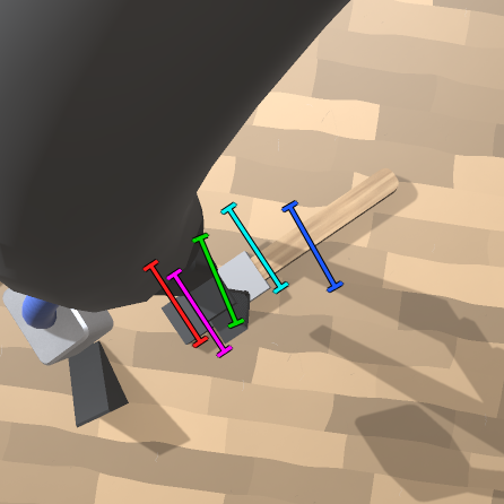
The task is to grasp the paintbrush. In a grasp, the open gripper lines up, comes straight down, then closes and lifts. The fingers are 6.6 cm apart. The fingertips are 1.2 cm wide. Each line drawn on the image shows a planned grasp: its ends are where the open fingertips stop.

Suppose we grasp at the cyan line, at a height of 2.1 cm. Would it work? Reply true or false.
false
